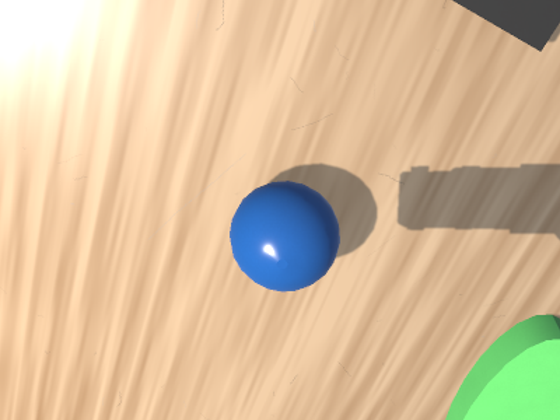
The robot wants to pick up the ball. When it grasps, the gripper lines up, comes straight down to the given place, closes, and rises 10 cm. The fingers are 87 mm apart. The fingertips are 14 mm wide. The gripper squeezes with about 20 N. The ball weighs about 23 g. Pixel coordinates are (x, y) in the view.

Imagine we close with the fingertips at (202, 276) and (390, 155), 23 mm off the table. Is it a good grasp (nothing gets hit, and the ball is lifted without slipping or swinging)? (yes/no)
yes
